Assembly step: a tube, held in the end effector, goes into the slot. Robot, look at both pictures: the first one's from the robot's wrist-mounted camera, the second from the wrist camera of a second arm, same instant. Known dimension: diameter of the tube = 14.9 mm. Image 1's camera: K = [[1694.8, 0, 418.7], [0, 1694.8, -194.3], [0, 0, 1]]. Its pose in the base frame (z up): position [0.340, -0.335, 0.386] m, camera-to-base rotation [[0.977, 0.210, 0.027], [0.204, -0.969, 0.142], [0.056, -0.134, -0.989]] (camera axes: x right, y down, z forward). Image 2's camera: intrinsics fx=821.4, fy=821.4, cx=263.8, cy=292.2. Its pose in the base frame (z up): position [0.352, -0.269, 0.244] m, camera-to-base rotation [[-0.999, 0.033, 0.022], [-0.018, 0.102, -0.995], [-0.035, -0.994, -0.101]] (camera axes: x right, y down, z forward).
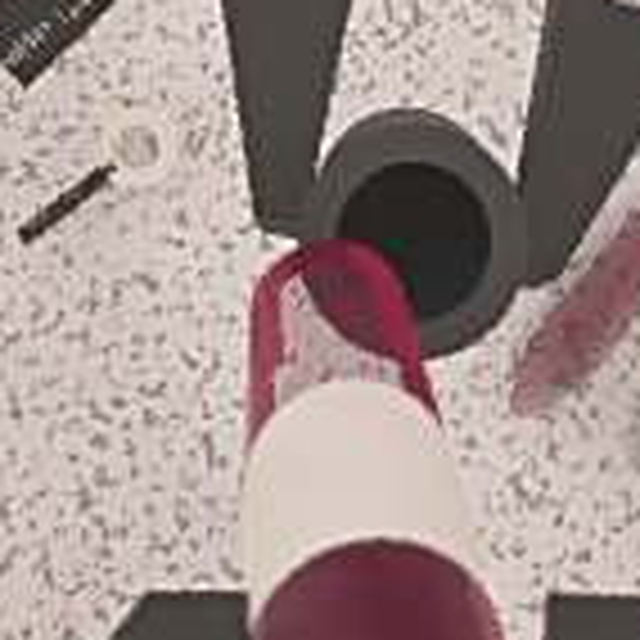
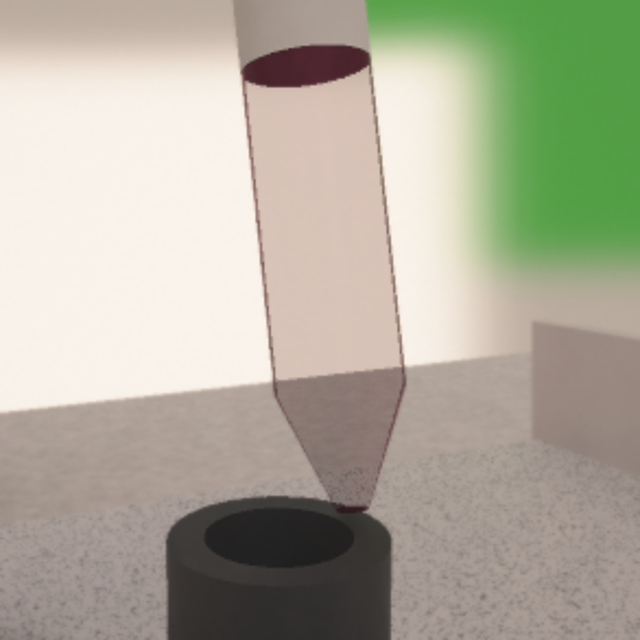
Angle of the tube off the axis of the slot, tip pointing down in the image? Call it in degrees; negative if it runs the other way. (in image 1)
-9

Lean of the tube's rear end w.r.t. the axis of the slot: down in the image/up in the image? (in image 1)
Down

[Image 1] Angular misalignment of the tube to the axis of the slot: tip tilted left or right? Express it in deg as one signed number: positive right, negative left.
-4

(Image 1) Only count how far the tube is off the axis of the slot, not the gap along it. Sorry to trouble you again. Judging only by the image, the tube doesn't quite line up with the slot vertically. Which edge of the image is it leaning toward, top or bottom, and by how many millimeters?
Bottom, 3.4 mm

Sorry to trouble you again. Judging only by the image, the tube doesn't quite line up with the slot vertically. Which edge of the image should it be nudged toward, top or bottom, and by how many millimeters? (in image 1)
Top, 3.4 mm

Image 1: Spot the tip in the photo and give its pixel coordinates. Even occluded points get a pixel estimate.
(322, 277)

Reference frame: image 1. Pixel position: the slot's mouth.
(413, 241)

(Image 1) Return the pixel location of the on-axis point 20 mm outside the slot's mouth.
(417, 266)

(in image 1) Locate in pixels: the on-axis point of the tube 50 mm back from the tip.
(350, 483)

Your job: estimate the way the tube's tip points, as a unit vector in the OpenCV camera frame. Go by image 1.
[-0.10, -0.02, 1.00]

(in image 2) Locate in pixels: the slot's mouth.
(278, 535)

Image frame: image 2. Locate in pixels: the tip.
(352, 509)

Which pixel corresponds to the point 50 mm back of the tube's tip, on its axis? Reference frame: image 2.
(305, 69)

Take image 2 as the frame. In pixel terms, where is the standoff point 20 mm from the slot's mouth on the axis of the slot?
(279, 348)

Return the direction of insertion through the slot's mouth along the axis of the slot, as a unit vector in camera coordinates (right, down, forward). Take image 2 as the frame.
[0.00, 0.99, 0.10]

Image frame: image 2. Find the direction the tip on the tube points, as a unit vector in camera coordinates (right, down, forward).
[0.10, 0.99, -0.04]

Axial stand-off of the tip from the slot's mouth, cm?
0.10 cm

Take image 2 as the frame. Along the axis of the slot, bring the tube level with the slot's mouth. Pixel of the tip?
(352, 517)

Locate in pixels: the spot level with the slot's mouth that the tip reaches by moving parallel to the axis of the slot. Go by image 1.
(322, 275)
